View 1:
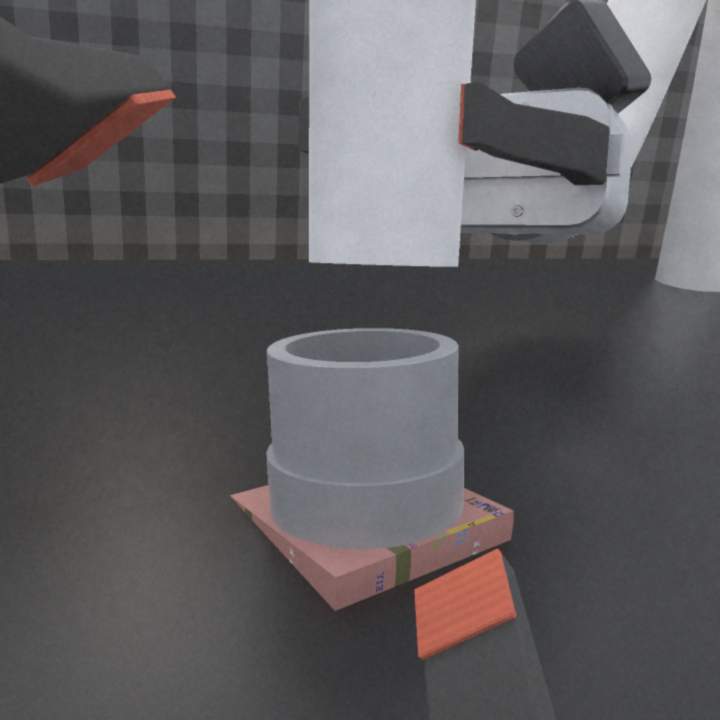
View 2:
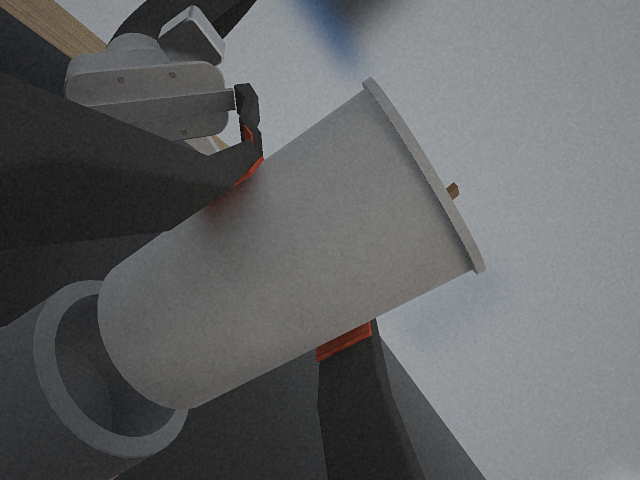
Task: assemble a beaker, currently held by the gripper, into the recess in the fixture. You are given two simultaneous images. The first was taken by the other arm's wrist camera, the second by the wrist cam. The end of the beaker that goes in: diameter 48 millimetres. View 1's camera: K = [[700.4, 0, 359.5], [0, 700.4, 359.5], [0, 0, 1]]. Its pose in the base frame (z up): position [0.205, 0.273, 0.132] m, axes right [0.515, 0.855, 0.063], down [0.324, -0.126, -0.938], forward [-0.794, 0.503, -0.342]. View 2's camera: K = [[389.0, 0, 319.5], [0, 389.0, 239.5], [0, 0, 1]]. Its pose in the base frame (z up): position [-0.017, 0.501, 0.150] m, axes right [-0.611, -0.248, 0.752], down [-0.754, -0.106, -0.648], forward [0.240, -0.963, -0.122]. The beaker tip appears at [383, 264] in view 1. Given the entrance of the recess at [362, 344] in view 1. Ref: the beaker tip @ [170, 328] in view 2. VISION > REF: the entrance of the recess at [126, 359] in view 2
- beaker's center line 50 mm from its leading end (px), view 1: [388, 103]
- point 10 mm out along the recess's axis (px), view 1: [361, 314]
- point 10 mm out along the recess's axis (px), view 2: [150, 345]
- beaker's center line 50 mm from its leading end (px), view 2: [308, 245]
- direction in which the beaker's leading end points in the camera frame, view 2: [-0.83, 0.50, 0.24]
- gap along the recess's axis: 25.3 mm
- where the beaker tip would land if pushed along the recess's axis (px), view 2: [106, 368]
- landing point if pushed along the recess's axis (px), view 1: [384, 340]
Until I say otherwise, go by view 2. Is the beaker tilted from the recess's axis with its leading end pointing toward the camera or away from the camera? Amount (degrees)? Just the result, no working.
away, 5°
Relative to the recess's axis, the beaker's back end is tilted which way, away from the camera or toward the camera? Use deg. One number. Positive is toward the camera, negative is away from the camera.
+5
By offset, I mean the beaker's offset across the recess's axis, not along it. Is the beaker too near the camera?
Yes
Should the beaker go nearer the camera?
No
